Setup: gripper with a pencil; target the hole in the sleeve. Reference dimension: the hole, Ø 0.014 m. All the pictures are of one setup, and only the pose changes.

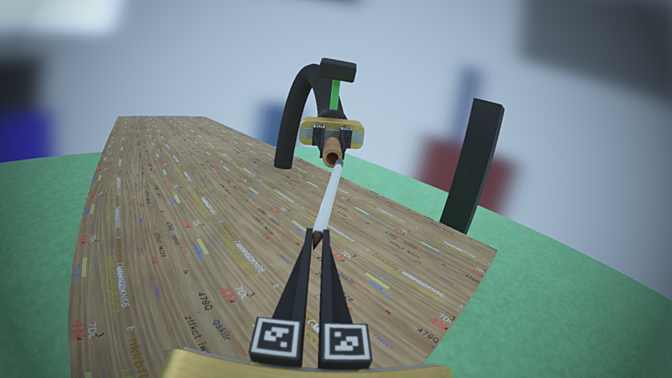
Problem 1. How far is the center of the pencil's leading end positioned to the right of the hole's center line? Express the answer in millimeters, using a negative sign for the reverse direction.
7.5
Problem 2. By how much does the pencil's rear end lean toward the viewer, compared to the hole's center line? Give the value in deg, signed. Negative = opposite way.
-2
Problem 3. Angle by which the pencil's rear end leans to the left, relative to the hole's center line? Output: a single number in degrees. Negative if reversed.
8
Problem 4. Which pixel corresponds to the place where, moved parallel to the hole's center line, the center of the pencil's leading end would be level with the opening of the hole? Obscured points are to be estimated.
x=339, y=162

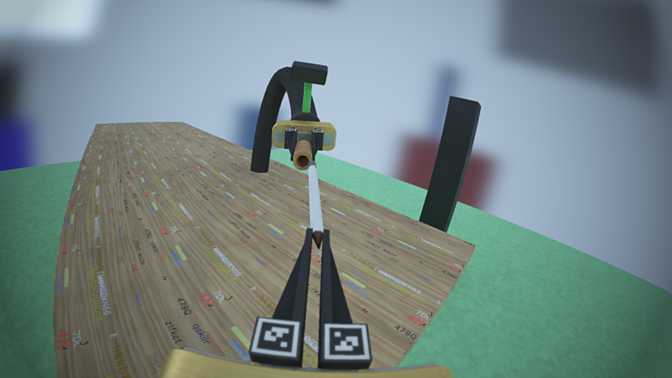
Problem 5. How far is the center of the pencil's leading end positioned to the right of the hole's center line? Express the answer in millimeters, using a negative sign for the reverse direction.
10.3
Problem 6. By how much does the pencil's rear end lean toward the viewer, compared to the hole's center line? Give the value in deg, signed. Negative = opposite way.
-2
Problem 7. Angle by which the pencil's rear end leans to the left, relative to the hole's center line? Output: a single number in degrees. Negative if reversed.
0
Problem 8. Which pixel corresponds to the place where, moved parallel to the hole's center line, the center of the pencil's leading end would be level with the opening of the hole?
x=312, y=163

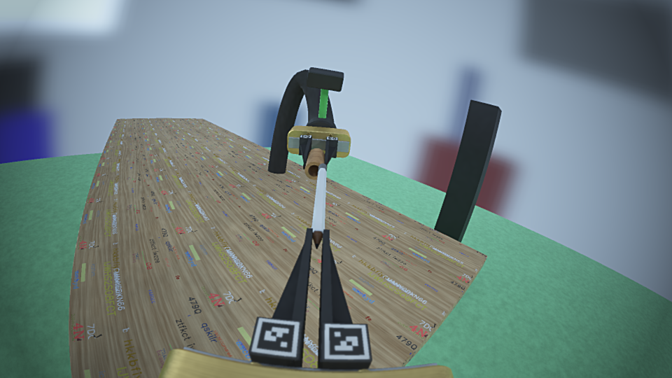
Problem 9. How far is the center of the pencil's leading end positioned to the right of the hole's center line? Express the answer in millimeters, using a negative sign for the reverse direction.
8.8
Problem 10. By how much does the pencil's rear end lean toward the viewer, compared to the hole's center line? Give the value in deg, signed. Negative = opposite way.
0
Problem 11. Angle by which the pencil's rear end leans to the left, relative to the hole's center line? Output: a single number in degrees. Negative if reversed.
0
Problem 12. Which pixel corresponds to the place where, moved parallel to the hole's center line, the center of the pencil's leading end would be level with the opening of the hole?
x=322, y=165

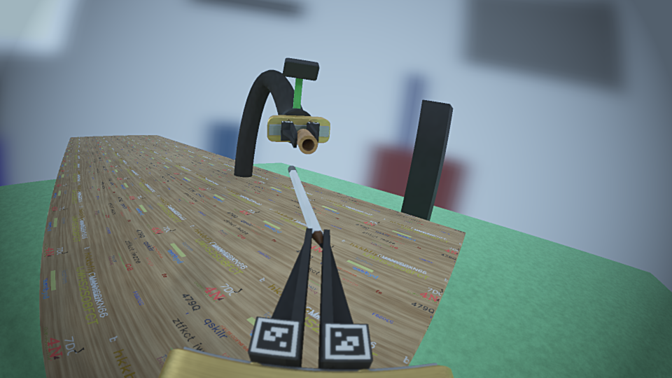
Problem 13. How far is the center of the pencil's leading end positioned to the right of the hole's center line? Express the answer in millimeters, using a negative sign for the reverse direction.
-20.3
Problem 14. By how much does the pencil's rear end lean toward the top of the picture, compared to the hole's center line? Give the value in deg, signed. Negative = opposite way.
-3
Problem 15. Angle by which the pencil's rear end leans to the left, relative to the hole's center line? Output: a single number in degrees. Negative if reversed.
-3
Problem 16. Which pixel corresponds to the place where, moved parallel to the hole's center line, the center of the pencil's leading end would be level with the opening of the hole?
x=291, y=166

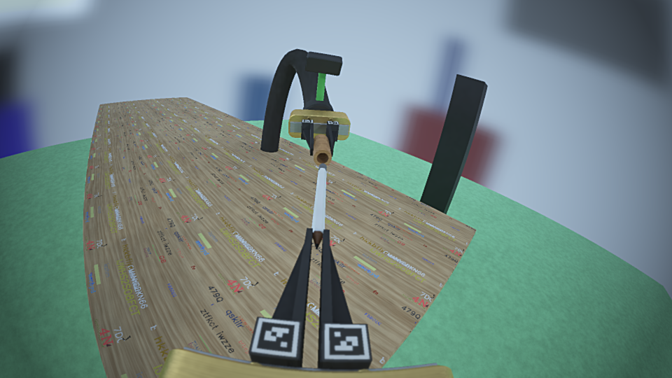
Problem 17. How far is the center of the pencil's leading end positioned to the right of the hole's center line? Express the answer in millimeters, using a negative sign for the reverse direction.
-0.8
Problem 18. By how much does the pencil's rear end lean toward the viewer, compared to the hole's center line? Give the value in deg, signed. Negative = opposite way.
7
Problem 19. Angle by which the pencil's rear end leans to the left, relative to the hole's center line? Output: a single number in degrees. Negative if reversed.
3
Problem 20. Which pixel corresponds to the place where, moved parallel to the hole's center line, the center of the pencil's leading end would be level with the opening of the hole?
x=321, y=158

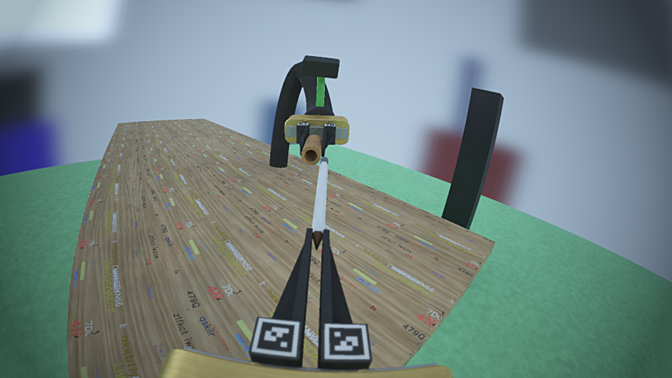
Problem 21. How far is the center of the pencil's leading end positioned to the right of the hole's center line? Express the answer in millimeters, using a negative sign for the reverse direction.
15.1
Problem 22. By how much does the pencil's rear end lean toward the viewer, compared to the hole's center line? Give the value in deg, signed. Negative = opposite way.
-3
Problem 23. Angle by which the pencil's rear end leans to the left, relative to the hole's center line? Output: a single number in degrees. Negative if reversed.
0
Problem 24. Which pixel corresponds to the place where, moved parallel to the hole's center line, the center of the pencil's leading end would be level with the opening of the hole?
x=324, y=159

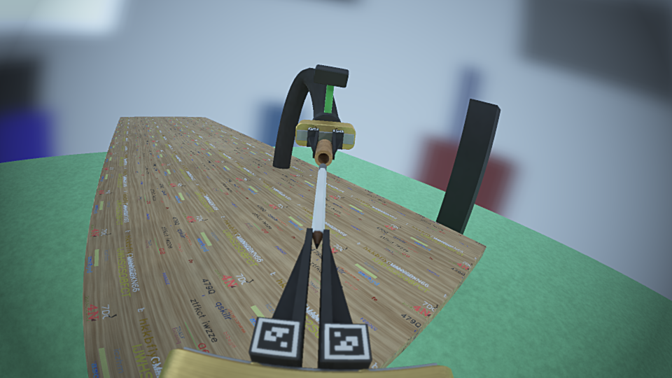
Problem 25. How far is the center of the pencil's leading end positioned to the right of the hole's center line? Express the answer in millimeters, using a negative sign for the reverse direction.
0.0
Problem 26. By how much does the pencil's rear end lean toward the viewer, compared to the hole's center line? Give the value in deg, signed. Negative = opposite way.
0
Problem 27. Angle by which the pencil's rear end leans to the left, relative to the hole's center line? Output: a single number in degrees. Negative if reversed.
0
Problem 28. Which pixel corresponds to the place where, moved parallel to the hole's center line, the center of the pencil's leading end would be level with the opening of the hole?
x=323, y=158

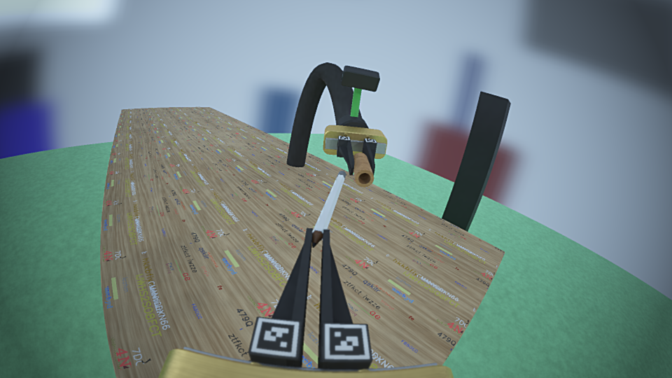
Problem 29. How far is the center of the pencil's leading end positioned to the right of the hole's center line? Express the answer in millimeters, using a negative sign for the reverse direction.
-23.4
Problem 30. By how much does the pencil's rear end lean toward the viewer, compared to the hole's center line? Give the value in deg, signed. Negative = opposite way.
9
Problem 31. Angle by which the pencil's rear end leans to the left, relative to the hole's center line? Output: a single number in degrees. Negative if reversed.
8
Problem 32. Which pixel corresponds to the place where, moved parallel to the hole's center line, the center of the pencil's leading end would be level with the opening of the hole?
x=342, y=173
